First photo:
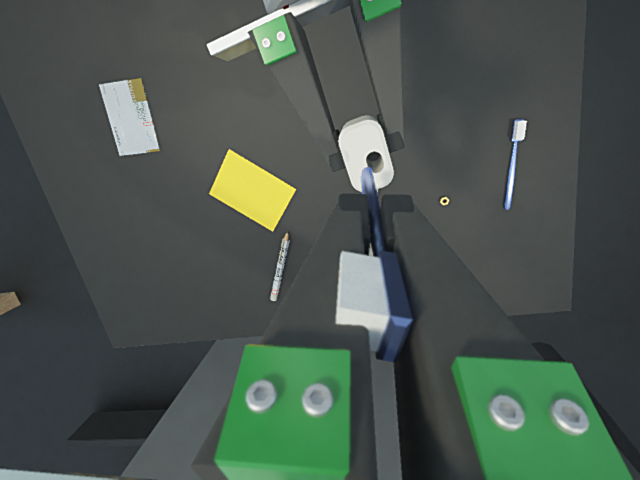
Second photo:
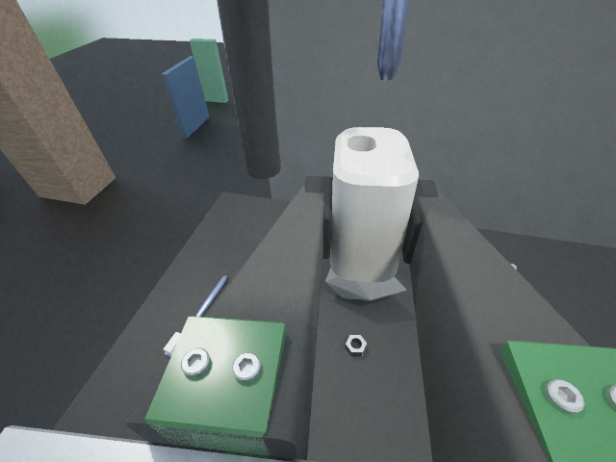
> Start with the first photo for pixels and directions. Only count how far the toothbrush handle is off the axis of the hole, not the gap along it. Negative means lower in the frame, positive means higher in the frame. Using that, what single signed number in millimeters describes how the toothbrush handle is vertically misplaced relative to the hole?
-1.6 mm
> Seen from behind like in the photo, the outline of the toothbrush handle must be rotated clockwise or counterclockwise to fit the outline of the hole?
counterclockwise
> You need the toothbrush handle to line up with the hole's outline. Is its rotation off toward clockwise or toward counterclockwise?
It's off toward clockwise.
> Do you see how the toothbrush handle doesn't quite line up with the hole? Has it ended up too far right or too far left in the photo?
It's ended up too far left.
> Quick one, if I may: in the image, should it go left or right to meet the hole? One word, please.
right
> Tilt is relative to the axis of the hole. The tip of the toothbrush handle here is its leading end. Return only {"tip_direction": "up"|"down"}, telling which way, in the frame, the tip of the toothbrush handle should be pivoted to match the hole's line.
{"tip_direction": "down"}
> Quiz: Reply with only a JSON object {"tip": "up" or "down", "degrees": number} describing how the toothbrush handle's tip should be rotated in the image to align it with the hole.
{"tip": "down", "degrees": 3}
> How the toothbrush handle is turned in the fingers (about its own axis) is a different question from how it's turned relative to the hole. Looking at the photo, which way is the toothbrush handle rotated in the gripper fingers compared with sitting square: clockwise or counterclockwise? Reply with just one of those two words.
clockwise
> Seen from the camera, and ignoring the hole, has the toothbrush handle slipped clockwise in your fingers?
Yes
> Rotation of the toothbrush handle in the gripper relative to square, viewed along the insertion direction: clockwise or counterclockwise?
Clockwise
